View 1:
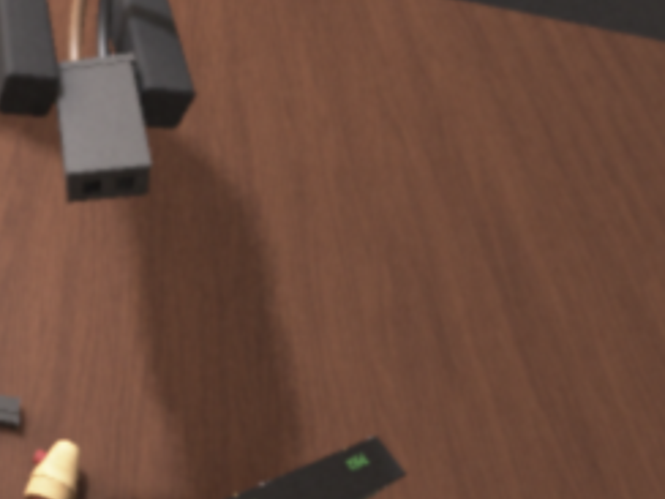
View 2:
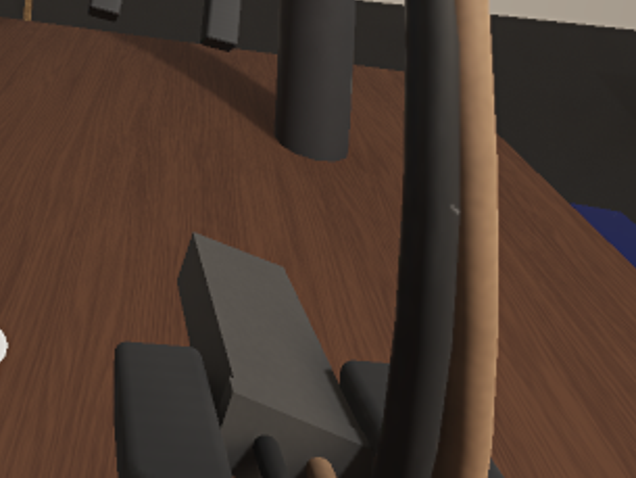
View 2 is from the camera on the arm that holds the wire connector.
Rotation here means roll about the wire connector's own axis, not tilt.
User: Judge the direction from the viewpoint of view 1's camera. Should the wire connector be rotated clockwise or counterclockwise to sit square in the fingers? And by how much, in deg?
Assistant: 17° clockwise
